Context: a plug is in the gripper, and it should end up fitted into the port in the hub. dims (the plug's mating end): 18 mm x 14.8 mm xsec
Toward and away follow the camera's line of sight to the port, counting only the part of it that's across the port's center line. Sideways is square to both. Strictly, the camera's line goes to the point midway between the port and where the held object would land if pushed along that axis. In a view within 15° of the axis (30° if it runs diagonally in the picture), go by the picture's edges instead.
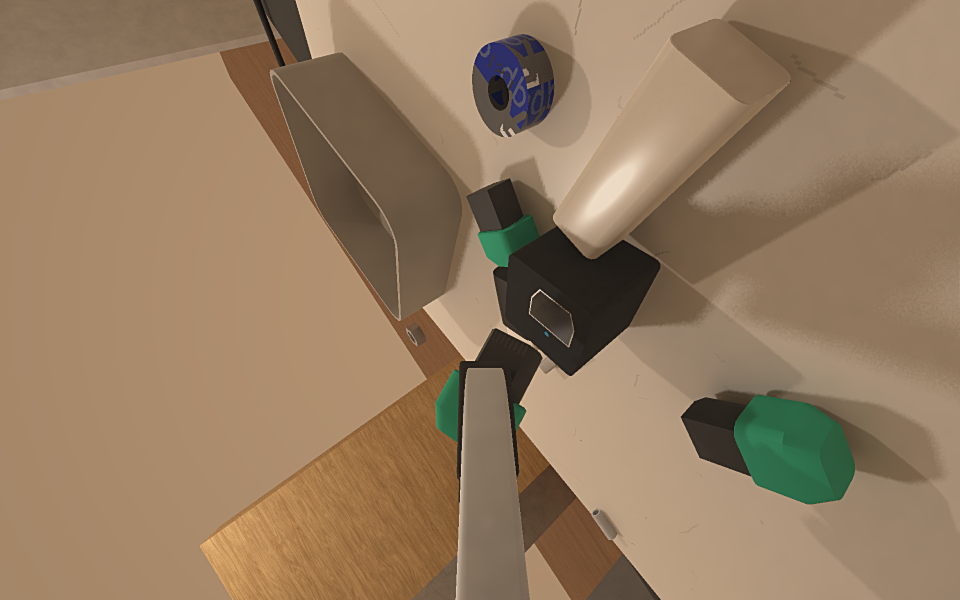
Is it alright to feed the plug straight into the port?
No. Tilt the plug's back end 25° up in the image and 17° towards the camera, pivoting on its leading end. Roll it 3° counterclockwise, as seen from its back end. Shift the plug 1.5 mm towards the camera. Then guide it straight in.
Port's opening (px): x=551, y=316
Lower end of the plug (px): x=516, y=341
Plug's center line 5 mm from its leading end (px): x=509, y=354
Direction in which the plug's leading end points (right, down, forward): [0.49, -0.86, 0.15]
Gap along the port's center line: 15.5 mm
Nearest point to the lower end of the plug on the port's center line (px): x=518, y=340
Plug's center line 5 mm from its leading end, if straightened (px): x=505, y=349
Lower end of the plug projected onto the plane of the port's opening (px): x=549, y=317
